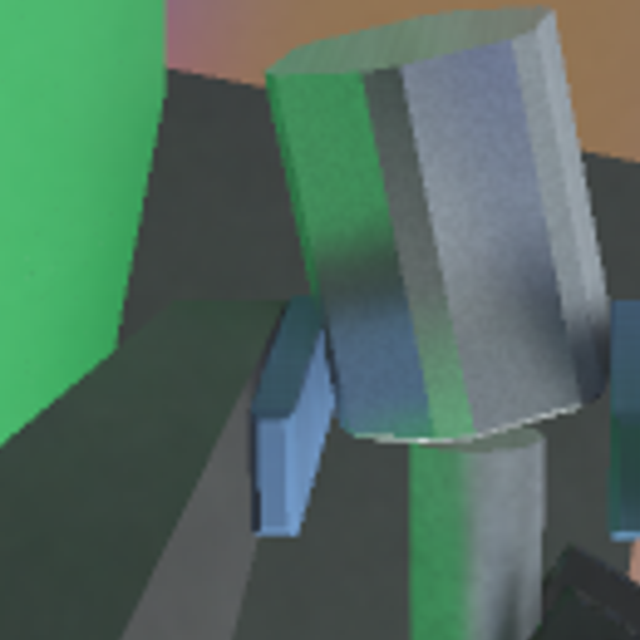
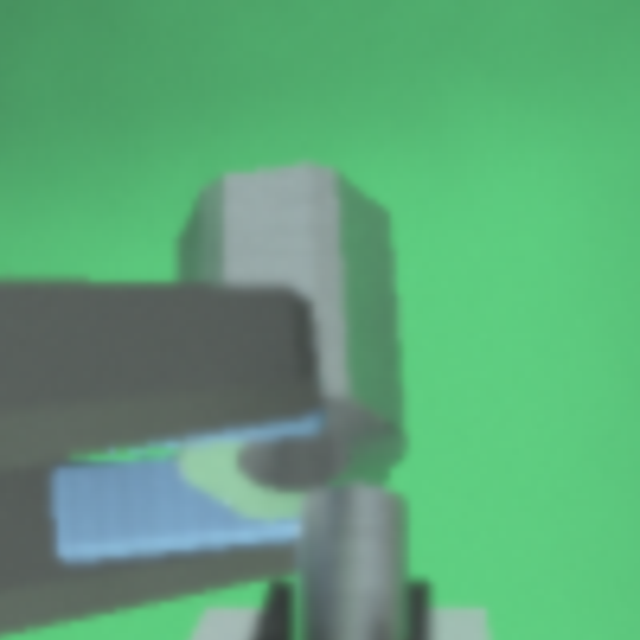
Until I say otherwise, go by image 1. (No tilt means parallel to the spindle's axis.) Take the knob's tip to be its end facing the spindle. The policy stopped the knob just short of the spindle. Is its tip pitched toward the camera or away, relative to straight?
Its tip is pitched away from the camera.
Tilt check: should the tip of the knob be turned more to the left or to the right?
left
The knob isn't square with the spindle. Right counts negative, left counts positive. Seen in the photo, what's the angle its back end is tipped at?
11°
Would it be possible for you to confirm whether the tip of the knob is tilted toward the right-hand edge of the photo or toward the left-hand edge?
It is tilted toward the right-hand edge.
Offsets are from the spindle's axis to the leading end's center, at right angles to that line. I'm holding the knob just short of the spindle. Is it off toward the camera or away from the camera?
It's off toward the camera.
